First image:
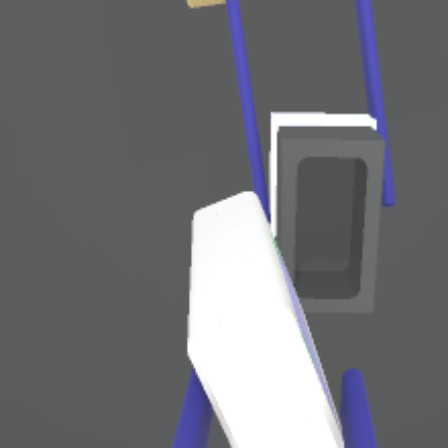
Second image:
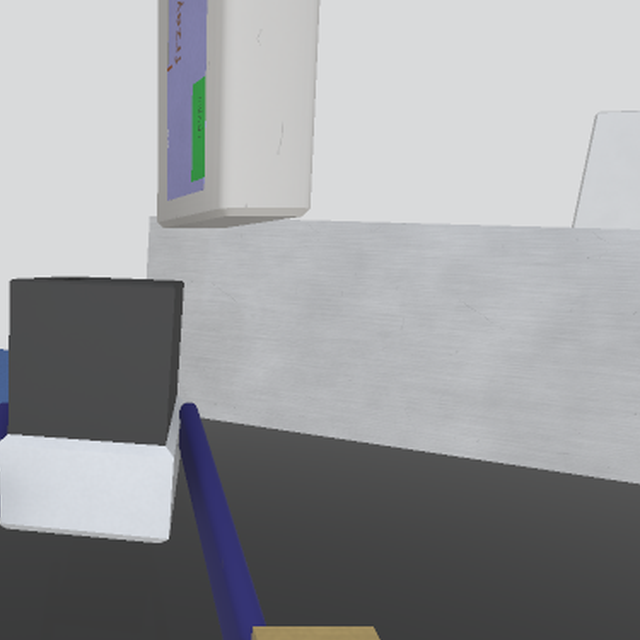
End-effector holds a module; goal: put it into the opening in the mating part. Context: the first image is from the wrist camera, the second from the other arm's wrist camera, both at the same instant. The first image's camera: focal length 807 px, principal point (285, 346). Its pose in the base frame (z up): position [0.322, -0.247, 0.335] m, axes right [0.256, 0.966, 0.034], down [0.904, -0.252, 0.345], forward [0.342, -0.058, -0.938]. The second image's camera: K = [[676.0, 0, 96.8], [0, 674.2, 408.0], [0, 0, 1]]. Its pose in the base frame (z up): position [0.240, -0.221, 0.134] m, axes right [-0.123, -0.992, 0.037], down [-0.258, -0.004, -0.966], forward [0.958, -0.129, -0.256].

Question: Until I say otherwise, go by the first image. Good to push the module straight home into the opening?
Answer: No. Tilt the module's back end 3° left, pivoting on its tip. Twist it 22° clockwise, as seen from its back end. Move the module 2.19 cm right and 0.25 cm closer to the camera. Then guide it straight in.

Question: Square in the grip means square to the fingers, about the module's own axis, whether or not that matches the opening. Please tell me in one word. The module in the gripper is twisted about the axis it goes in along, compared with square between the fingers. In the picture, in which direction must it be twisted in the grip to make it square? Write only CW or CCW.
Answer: CW

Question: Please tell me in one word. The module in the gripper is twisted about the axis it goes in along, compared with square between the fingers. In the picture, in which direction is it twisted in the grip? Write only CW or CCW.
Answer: CCW
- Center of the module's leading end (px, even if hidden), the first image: (249, 267)
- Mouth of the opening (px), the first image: (329, 230)
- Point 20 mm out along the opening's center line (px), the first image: (337, 251)
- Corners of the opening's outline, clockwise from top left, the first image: (297, 156), (368, 157), (359, 299), (293, 298)
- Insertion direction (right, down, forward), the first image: [-0.04, -0.39, 0.92]
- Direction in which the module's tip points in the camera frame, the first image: [-0.09, -0.39, 0.92]
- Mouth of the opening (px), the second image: (110, 279)
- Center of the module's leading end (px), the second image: (225, 222)
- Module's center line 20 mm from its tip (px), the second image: (227, 113)
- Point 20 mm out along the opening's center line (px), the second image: (115, 171)
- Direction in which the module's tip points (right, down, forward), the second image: [0.02, 0.98, 0.20]
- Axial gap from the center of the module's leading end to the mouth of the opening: 1.17 cm
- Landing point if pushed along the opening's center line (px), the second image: (220, 283)
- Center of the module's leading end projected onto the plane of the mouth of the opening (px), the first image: (249, 253)
